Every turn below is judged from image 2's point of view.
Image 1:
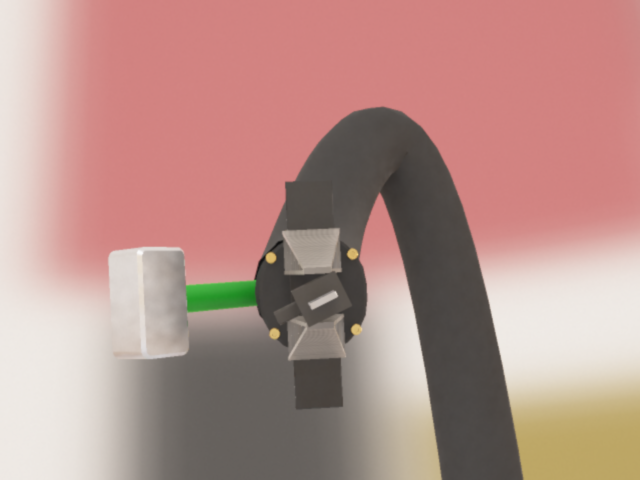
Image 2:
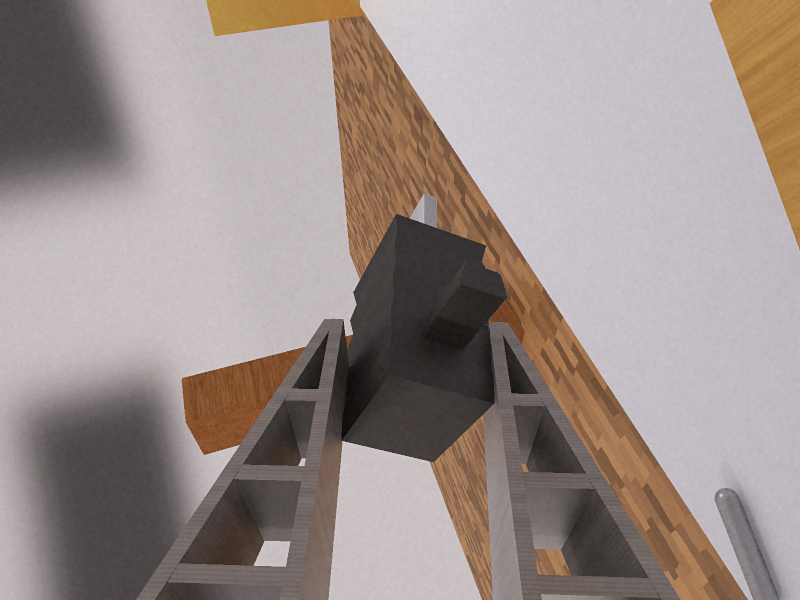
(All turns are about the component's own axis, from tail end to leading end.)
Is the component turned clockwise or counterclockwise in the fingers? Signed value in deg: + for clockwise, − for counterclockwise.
23.6

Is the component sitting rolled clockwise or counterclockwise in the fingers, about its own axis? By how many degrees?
23.6° clockwise
